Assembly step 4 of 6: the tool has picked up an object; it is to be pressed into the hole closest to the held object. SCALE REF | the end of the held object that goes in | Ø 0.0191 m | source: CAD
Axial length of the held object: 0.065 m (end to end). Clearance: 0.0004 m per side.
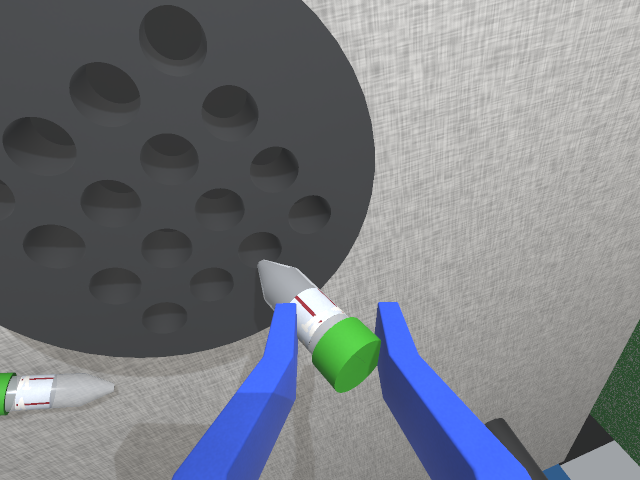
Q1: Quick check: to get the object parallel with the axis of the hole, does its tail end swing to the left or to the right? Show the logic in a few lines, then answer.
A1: Tip at [262, 264]
50 mm back along its center line: [332, 337]
If it were straight, that would be at [288, 350]
The difference has a component of 46.6 px to the right
At about 2.82 px/mm, that's 46.6 / 2.82 = 16.5 mm
Its tail end leans asin(16.5 / 50) = 19° that way, so its tip points to the left
Answer: Left
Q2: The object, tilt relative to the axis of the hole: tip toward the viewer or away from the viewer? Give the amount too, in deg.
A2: 6° toward
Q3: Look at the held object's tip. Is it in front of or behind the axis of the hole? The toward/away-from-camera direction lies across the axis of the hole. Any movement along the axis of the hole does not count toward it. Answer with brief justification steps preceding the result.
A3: Tip at [262, 264], hole at [260, 250]
Gap along the axis ≈ 4.7 mm
Pushed straight in, it lands at [260, 258]
Its miss has a component of 7.1 px away from the viewer
Scale that way ≈ 1.75 px/mm
Offset = 7.1 / 1.75 = 4.1 mm
Answer: Behind
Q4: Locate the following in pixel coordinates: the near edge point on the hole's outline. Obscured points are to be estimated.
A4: [254, 233]
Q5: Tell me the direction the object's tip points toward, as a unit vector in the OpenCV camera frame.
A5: [-0.61, -0.50, 0.62]
